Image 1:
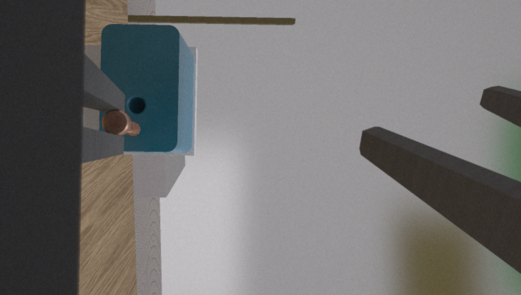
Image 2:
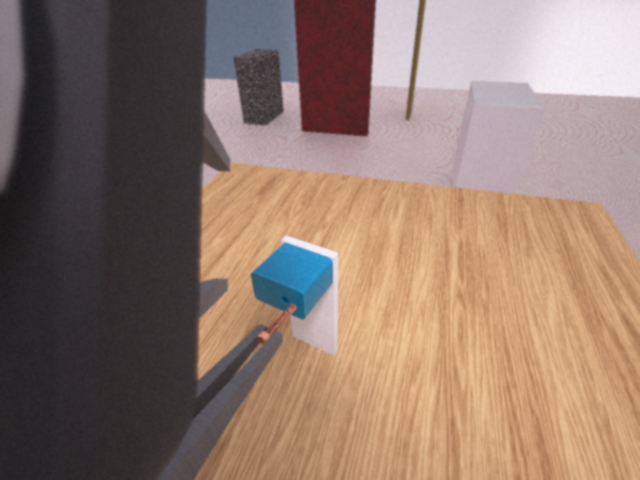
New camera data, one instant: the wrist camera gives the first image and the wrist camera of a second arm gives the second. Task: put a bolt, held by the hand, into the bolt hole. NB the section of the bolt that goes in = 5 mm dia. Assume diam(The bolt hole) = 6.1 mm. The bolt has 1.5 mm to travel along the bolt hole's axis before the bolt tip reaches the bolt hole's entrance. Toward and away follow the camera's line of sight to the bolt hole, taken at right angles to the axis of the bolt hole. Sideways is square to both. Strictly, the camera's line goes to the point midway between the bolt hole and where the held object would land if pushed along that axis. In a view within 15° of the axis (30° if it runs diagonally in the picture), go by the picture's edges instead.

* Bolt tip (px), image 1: (133, 129)
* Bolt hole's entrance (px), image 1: (136, 105)
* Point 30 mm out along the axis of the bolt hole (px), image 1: (113, 95)
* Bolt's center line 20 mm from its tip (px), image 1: (124, 125)
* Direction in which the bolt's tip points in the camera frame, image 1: [-0.09, 0.02, 1.00]
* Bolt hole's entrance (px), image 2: (284, 300)
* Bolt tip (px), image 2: (293, 306)
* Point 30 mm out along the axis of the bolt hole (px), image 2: (258, 329)
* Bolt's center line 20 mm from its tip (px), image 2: (277, 324)
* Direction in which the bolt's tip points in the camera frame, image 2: [0.51, -0.45, 0.74]
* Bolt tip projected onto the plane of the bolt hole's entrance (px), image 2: (294, 304)
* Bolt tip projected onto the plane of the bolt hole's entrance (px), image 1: (134, 129)

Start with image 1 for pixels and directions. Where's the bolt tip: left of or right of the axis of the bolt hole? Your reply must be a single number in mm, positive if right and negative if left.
-0.6

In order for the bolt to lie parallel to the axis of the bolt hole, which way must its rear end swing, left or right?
Left

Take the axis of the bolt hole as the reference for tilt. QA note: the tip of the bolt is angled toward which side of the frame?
Left

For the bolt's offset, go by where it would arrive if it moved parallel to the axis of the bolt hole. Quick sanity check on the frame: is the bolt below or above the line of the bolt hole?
Below

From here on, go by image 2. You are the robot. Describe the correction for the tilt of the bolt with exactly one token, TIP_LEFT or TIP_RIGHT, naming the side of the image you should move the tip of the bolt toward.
TIP_LEFT

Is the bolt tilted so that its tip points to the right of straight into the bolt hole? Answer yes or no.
yes
